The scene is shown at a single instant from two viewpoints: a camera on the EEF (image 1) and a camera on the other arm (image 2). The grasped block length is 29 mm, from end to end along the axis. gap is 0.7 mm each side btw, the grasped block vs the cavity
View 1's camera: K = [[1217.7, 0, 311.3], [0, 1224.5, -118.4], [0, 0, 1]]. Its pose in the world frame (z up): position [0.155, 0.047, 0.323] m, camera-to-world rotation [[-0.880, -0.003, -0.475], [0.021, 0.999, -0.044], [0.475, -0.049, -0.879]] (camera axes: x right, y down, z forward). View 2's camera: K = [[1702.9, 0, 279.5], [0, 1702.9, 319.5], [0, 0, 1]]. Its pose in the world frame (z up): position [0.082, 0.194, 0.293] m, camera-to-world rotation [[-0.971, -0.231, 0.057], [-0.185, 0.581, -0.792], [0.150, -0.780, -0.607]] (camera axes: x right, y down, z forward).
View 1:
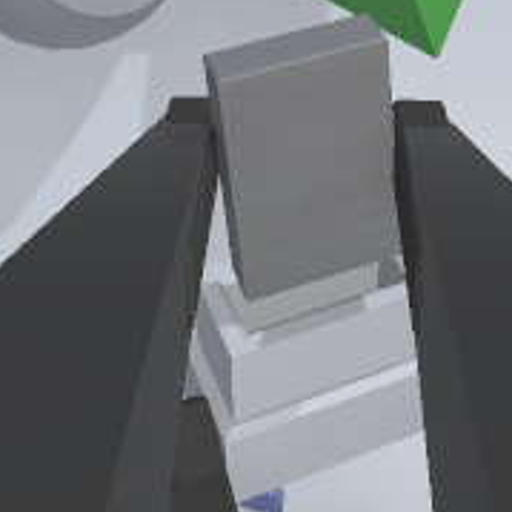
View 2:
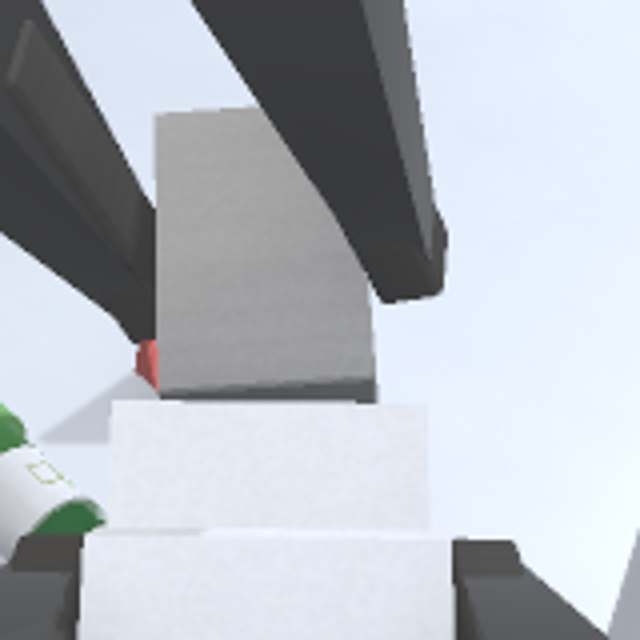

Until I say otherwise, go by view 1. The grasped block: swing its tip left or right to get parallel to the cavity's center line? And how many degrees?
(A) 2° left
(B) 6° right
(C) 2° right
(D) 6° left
D

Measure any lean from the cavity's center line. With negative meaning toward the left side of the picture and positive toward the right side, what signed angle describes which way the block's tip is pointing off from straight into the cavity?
+6°

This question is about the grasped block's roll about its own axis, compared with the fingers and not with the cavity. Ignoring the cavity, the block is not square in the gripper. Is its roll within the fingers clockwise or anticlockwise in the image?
Anticlockwise

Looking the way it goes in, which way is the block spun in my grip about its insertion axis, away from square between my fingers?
Counterclockwise

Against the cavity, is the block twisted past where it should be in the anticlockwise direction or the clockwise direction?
clockwise

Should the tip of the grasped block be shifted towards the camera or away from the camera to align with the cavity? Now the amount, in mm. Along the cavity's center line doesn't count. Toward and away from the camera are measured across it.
0.0 mm

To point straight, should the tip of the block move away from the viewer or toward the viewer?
away

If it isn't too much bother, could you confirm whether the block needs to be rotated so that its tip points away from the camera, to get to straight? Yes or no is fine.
Yes
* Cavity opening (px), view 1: [316, 277]
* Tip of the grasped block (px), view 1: [317, 263]
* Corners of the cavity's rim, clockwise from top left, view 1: [224, 280], [380, 230], [408, 274], [246, 329]
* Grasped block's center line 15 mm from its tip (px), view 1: [306, 155]
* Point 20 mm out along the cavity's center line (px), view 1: [320, 144]
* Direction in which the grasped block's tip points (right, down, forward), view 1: [0.08, 0.90, 0.42]
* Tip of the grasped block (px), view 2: [269, 401]
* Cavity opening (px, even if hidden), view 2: [269, 427]
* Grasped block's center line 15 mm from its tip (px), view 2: [262, 250]
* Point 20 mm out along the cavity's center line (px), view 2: [271, 214]
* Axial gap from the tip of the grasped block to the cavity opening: 2.4 mm
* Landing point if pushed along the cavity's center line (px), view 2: [269, 427]
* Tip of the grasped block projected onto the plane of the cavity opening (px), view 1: [317, 278]
